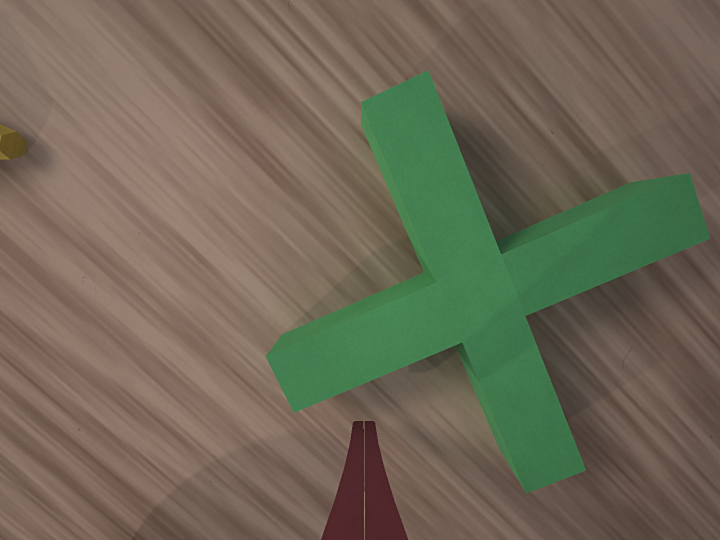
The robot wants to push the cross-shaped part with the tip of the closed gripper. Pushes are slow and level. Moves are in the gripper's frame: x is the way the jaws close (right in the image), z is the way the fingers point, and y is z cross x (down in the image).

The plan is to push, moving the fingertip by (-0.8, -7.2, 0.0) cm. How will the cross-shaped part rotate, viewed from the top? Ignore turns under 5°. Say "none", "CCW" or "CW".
CW

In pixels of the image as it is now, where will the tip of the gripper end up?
(338, 219)
